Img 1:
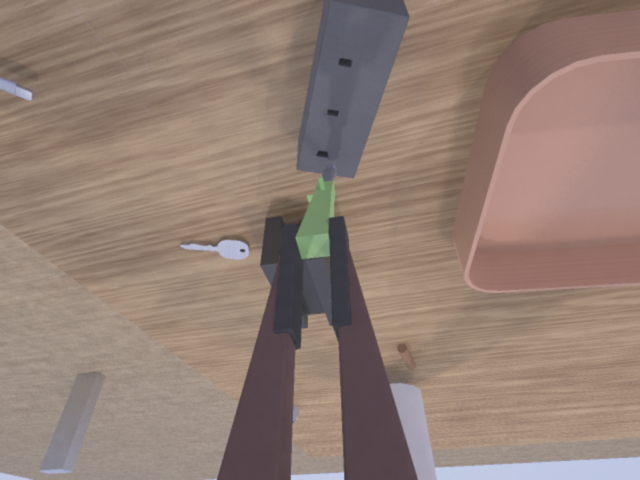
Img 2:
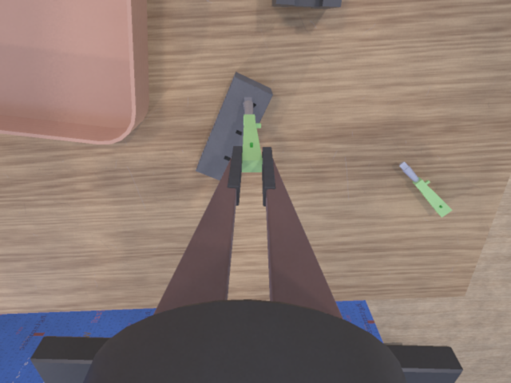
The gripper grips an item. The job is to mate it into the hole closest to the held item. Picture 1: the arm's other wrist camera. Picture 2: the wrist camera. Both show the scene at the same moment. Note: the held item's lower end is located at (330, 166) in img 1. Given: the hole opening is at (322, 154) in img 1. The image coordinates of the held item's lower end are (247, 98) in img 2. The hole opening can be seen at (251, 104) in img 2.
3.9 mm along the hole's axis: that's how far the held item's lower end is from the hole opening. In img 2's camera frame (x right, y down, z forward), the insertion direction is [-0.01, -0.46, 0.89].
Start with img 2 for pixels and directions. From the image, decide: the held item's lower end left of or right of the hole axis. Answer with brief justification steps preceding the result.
Tip at (247, 98), hole at (251, 104)
Gap along the axis ≈ 3.9 mm
Pushed straight in, it lands at (247, 97)
Its miss has a component of 3.9 px left
Scale that way ≈ 1.43 px/mm
Offset = 3.9 / 1.43 = 2.7 mm
Final answer: Left
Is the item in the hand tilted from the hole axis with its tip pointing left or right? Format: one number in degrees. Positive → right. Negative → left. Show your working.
Tip at (247, 98)
50 mm back along its center line: (250, 144)
If it were straight, that would be at (247, 118)
The difference has a component of 2.8 px right
At about 1.79 px/mm, that's 2.8 / 1.79 = 1.6 mm
Its tail end leans asin(1.6 / 50) = 2° that way, so its tip points left
Final answer: -2
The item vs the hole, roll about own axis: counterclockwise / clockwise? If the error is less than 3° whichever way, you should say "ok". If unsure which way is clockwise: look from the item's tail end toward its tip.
Counterclockwise
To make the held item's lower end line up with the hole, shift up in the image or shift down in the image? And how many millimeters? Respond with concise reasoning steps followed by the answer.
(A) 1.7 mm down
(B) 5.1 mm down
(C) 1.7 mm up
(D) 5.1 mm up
Tip at (247, 98), hole at (251, 104)
Gap along the axis ≈ 3.9 mm
Pushed straight in, it lands at (247, 97)
Its miss has a component of 7.4 px up in the image
Scale that way ≈ 1.45 px/mm
Offset = 7.4 / 1.45 = 5.1 mm
Final answer: B
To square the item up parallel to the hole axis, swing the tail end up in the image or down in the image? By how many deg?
Up, 18°
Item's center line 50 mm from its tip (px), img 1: (320, 218)
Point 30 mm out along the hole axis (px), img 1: (323, 198)
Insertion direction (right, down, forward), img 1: [0.00, -0.76, 0.65]
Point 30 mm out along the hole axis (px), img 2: (252, 116)
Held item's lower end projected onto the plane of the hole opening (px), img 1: (330, 161)
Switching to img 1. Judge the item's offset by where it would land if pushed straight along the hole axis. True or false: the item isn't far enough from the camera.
False
